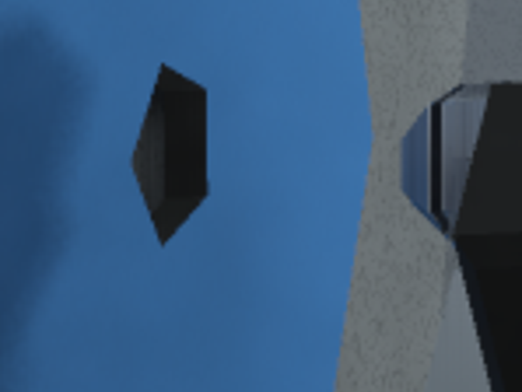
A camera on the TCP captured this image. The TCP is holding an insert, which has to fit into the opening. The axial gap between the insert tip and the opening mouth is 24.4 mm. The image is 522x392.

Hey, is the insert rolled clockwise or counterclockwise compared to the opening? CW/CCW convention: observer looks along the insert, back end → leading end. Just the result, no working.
Counterclockwise
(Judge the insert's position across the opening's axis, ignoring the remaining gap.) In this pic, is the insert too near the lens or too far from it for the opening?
Too near
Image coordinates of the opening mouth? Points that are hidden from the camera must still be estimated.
(175, 150)
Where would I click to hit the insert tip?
(411, 166)
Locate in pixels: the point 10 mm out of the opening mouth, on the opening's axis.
(279, 144)
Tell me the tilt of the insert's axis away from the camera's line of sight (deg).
72
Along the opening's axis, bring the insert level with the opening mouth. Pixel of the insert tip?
(142, 183)
